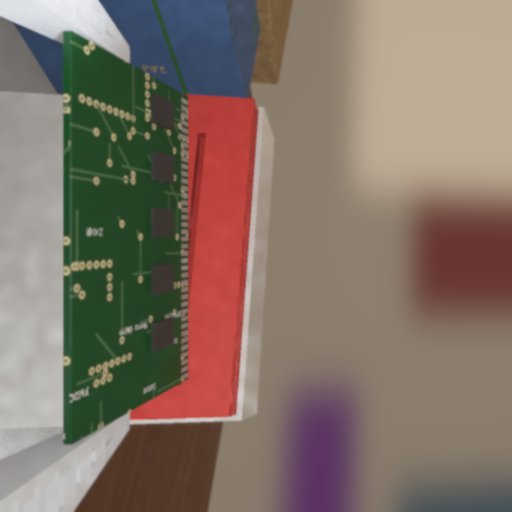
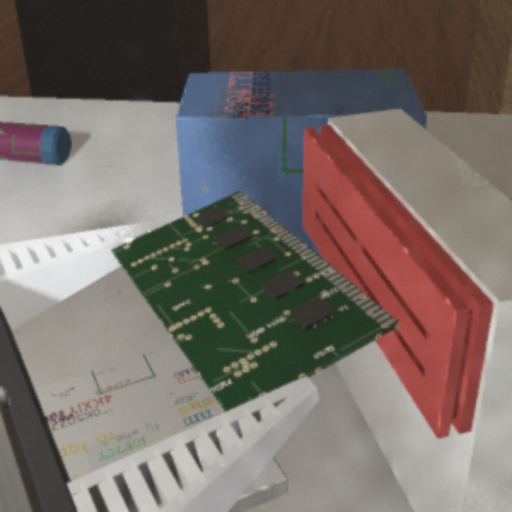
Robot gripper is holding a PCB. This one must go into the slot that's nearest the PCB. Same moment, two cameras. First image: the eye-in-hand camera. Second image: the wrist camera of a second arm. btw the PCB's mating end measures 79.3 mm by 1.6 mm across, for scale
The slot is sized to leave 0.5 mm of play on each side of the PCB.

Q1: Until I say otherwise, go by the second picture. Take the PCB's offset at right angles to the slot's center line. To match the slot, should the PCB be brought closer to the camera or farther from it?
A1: Farther
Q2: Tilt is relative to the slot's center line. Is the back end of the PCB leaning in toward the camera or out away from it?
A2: toward
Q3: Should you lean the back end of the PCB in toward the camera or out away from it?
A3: away
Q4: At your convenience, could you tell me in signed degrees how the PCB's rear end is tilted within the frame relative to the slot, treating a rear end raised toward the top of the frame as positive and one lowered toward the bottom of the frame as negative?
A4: -16.1°
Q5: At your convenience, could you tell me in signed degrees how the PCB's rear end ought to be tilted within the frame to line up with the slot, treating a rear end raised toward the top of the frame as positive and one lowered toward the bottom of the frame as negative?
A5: +16.1°
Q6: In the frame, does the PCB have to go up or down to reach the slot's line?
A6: It has to go down in the frame.
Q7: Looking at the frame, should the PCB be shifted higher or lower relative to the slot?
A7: Lower
